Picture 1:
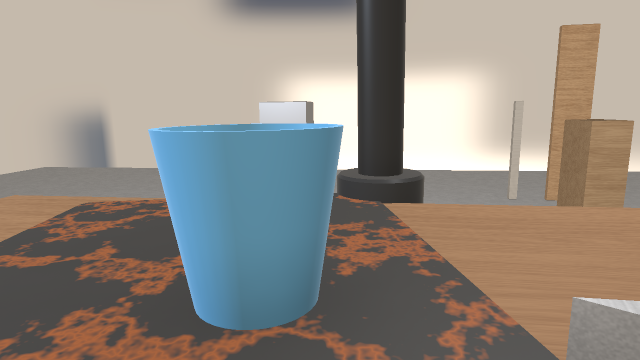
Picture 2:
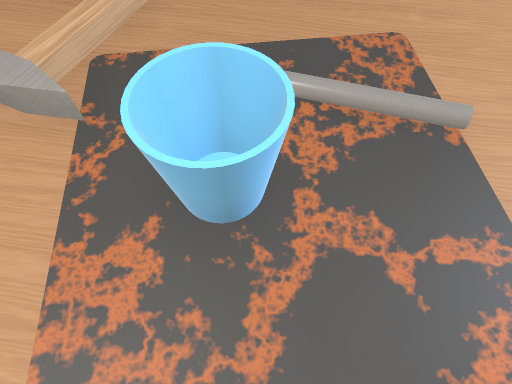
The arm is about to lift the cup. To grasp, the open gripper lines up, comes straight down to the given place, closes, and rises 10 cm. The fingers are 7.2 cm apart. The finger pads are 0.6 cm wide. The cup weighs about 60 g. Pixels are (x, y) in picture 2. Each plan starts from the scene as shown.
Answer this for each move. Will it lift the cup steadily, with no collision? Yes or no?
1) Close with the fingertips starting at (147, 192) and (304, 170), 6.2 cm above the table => No
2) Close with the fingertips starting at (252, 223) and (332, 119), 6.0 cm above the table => No
